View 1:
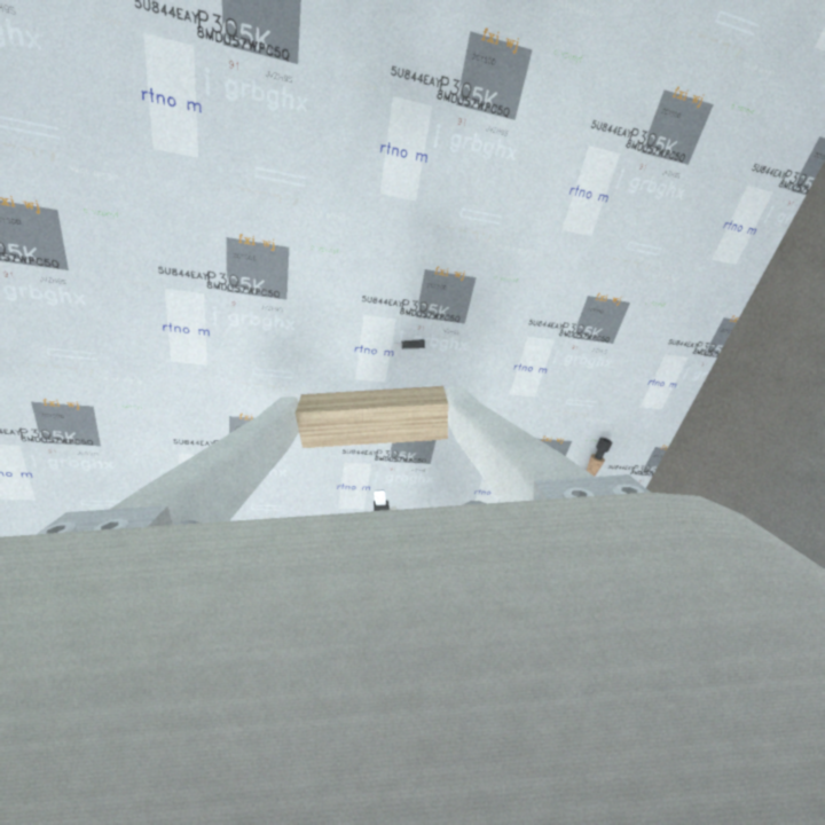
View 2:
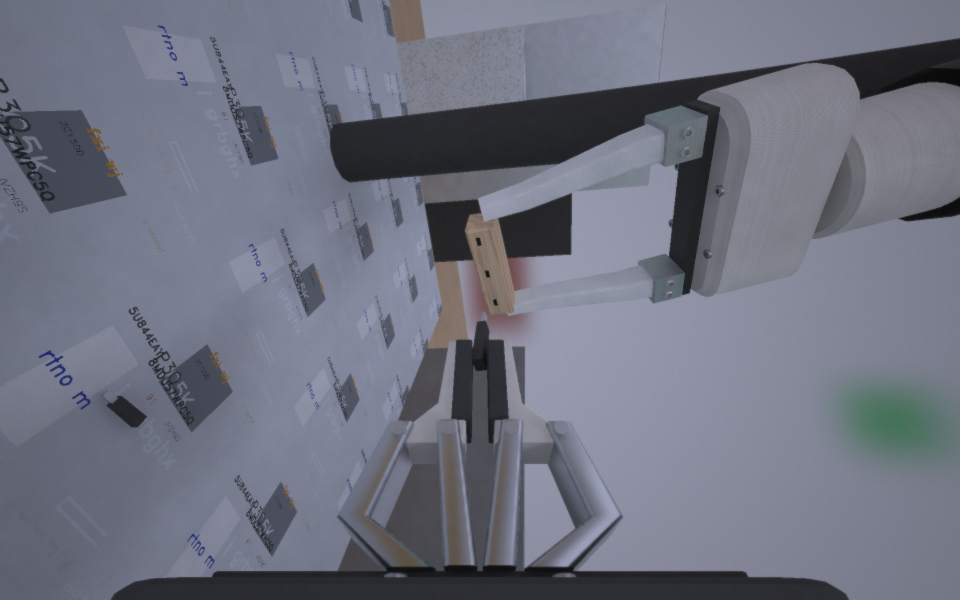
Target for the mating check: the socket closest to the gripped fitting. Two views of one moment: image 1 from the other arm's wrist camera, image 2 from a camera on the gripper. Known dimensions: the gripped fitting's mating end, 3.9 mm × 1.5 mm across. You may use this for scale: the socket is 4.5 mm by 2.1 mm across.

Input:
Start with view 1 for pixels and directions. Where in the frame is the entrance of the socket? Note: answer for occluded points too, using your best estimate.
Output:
(371, 433)

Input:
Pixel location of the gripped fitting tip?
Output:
(379, 490)

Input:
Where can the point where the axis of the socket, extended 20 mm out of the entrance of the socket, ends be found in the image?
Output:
(375, 473)

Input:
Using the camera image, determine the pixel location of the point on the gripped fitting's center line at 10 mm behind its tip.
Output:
(381, 508)

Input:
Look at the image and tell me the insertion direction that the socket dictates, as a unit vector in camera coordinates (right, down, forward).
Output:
[-0.04, -0.85, -0.53]

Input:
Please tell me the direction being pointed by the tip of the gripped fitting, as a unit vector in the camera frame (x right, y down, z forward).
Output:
[-0.06, -0.87, -0.50]

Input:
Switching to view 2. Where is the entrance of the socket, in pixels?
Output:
(487, 274)

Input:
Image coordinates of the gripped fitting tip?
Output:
(484, 314)

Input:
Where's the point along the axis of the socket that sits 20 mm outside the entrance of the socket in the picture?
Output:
(482, 300)

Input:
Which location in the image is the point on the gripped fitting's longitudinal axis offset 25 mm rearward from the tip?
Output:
(479, 359)

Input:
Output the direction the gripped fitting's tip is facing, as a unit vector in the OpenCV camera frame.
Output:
[0.08, -0.67, 0.74]

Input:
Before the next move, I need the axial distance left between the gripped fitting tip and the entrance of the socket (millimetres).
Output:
28 mm

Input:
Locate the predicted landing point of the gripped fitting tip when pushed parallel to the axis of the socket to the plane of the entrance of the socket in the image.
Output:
(491, 275)

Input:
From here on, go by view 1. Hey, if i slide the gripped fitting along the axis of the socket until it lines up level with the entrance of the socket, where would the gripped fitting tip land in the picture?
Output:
(373, 435)

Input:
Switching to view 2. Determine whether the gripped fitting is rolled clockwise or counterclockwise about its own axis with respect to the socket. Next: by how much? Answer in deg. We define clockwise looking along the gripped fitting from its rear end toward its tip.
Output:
Unclear from this view: probably between 11° clockwise and 19° counterclockwise. I'd look again from closer, or from another side.

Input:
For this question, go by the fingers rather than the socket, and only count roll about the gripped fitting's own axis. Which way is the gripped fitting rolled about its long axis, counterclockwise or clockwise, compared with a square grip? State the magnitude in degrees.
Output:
Can't tell exactly from this view: somewhere between 1° clockwise and 29° counterclockwise. I'd look again from closer, or from another side.

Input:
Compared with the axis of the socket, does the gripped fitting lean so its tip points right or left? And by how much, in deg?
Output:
left, 3°

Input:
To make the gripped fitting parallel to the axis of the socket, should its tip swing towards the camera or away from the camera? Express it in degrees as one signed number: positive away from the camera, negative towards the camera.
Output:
1

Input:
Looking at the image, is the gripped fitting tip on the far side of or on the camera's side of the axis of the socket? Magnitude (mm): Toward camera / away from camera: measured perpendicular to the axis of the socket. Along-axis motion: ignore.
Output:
0 mm

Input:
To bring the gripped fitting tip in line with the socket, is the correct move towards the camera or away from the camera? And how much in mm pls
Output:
0 mm

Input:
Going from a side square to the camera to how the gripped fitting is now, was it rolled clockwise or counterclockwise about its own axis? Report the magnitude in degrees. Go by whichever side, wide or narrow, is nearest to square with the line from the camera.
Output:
Hard to tell from this view: probably between 7° counterclockwise and 45° counterclockwise. I'd look again from closer, or from another side.
